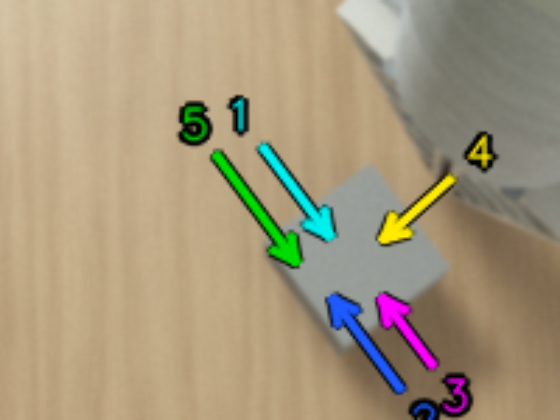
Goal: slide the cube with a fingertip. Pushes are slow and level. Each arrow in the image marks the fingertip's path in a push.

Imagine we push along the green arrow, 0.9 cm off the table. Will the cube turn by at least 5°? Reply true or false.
true
